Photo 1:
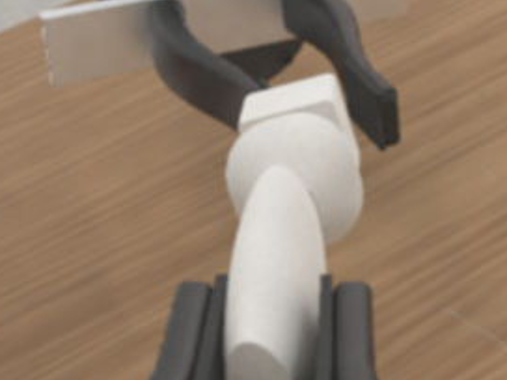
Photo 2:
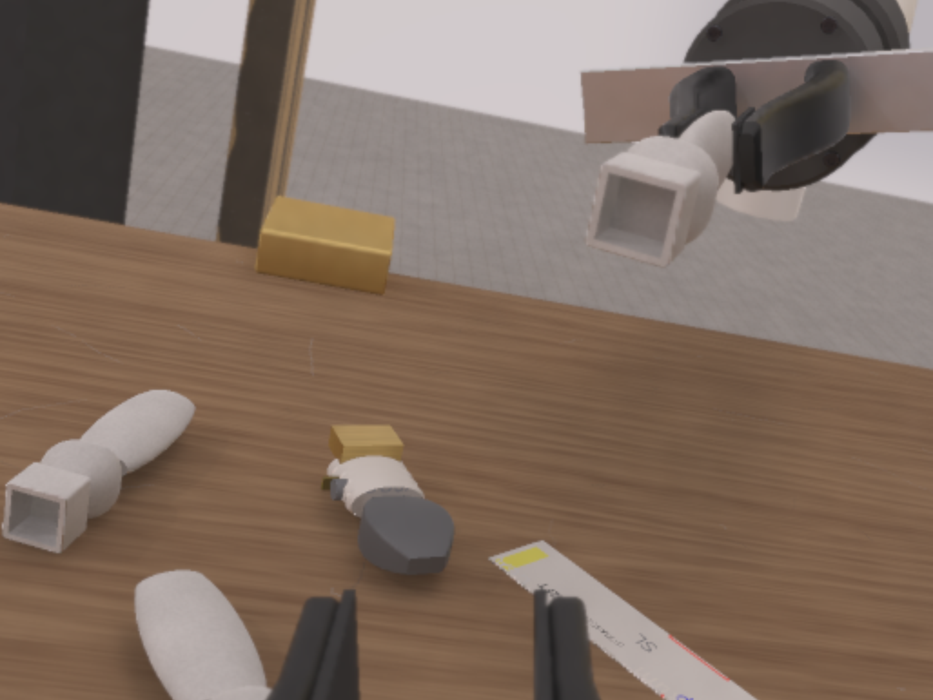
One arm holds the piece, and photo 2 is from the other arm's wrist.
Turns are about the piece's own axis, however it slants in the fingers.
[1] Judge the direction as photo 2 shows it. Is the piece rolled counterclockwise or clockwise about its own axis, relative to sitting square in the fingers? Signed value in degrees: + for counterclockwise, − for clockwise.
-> -16

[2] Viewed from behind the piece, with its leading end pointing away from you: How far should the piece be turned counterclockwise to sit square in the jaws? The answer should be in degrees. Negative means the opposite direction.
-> -16
